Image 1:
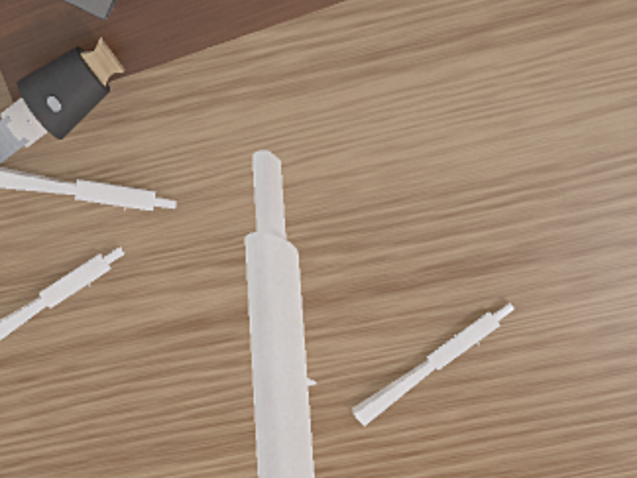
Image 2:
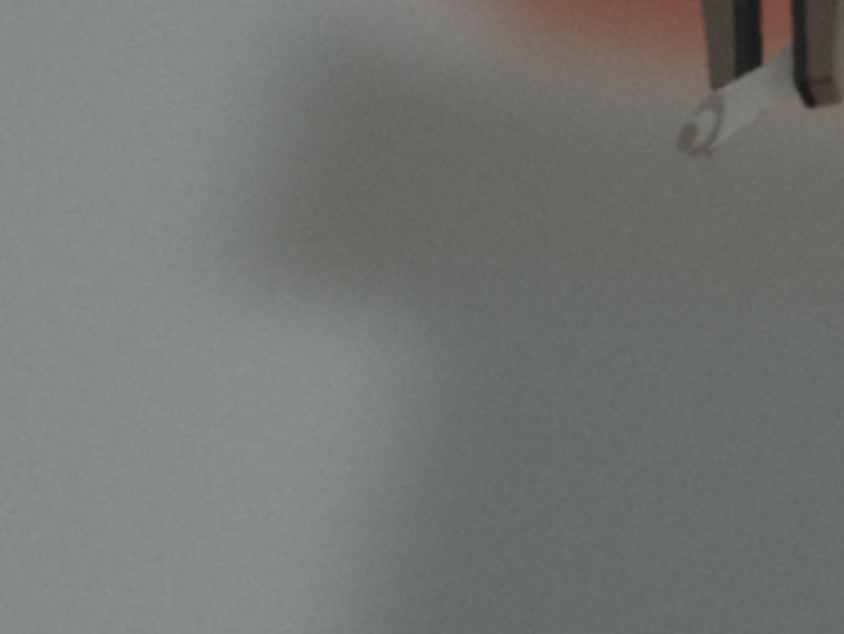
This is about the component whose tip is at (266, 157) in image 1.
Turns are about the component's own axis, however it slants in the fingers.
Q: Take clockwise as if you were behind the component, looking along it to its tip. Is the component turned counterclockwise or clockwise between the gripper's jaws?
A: Counterclockwise
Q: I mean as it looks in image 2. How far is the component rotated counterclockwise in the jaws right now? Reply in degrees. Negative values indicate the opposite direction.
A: -31
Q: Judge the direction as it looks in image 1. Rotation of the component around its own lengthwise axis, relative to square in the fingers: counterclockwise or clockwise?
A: Counterclockwise
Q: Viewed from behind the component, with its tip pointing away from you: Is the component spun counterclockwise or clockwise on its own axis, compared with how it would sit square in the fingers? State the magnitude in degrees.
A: 31° counterclockwise
